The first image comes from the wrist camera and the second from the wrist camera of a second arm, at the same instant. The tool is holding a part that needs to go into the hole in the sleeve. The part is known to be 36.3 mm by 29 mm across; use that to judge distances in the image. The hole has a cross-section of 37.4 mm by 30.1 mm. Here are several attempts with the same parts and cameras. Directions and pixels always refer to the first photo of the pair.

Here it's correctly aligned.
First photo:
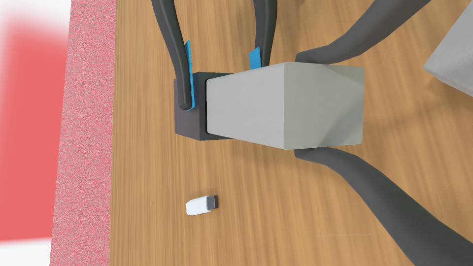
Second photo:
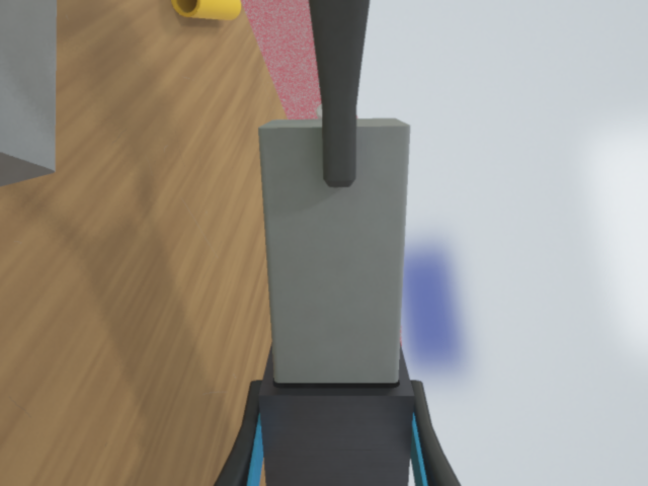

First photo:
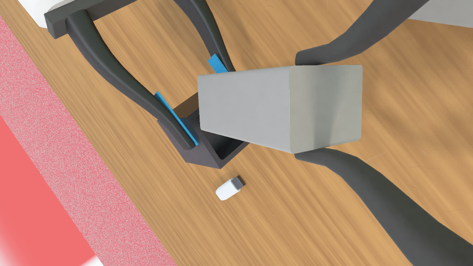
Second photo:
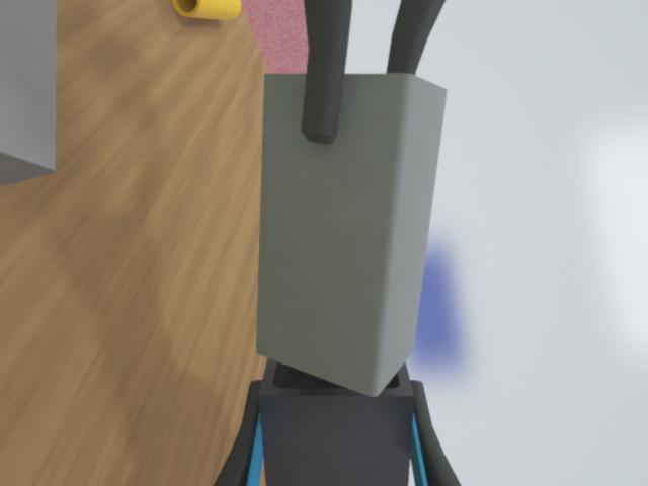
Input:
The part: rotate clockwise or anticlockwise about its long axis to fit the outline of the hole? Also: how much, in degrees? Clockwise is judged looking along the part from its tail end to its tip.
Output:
29 deg anticlockwise
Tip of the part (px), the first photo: (228, 100)
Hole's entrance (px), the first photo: (230, 122)
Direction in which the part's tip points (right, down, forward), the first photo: [-0.52, -0.12, 0.84]
